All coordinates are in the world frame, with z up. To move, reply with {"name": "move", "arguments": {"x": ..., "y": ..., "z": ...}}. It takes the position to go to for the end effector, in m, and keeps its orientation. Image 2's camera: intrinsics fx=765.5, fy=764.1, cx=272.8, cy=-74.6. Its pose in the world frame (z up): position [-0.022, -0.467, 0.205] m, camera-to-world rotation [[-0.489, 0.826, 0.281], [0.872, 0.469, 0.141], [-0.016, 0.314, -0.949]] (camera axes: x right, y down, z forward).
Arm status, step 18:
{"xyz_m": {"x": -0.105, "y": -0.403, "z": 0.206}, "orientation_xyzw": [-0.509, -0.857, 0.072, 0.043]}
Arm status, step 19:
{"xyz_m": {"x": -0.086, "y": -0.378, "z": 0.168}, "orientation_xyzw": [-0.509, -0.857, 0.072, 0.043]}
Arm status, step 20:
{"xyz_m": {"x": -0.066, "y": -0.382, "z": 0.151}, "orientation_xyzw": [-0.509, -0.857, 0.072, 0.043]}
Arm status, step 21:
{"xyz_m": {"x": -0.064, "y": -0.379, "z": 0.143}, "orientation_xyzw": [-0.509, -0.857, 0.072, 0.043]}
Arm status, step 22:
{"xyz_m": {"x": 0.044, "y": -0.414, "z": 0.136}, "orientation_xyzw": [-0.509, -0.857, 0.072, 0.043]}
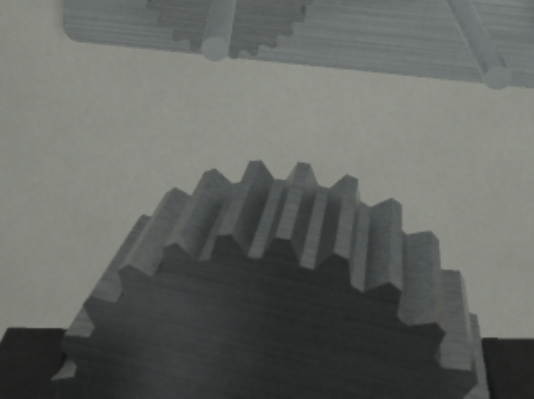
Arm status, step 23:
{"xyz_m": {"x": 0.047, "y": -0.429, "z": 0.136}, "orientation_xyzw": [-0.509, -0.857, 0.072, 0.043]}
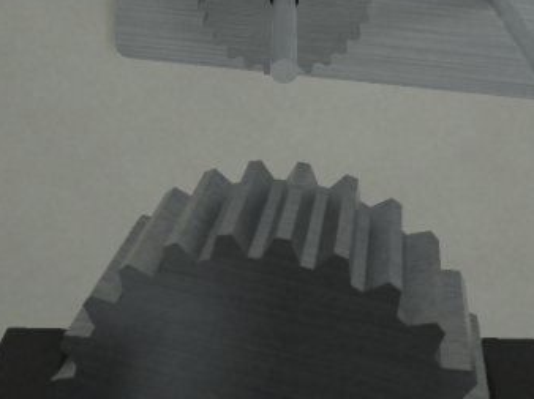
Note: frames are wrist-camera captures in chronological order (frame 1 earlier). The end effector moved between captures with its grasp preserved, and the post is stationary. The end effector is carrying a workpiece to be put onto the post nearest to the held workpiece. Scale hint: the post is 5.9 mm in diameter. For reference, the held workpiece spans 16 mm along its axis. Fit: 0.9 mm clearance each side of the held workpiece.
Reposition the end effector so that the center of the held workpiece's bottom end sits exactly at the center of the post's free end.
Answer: {"name": "move", "arguments": {"x": 0.051, "y": -0.427, "z": 0.062}}
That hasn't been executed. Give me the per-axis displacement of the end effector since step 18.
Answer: {"x": 0.152, "y": -0.026, "z": -0.070}
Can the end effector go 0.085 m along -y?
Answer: {"name": "move", "arguments": {"x": 0.047, "y": -0.514, "z": 0.136}}
